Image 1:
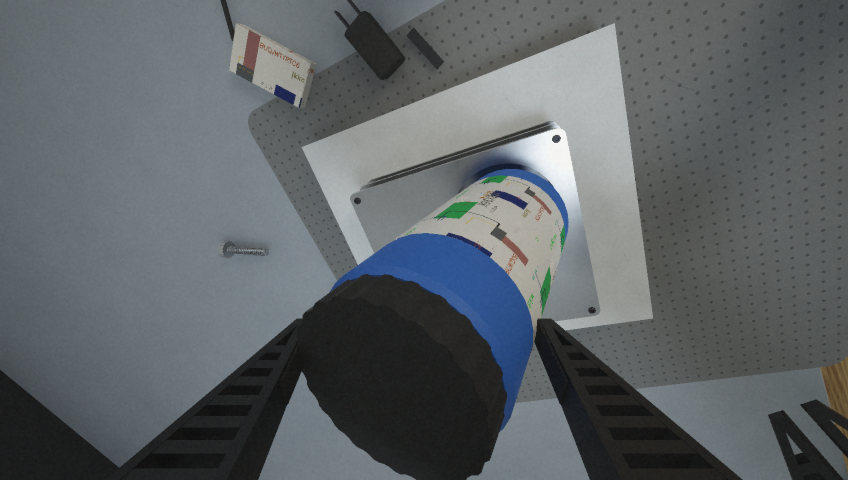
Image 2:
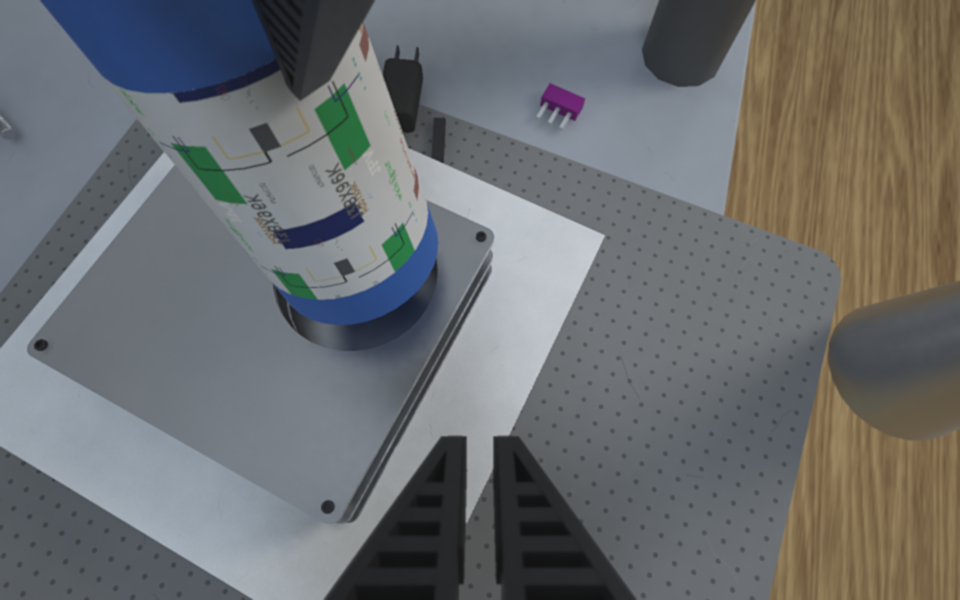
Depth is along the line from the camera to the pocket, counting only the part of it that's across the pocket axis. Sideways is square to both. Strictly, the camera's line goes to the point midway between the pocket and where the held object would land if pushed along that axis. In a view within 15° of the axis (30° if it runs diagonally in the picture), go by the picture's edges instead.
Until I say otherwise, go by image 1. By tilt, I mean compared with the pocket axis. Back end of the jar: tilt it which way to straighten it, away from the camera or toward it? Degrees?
Away from the camera, 3°

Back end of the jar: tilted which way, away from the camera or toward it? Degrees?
Toward the camera, 3°

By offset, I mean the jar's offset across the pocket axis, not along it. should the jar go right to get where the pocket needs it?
no

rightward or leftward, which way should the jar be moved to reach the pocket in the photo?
leftward

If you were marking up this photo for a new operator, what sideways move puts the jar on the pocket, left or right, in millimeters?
Left, 4 mm

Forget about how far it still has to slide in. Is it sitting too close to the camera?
Yes

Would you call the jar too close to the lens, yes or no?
Yes

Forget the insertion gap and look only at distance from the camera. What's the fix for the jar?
Move it away from the camera.

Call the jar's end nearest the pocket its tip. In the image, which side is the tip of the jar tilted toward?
Right

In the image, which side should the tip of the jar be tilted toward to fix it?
Left
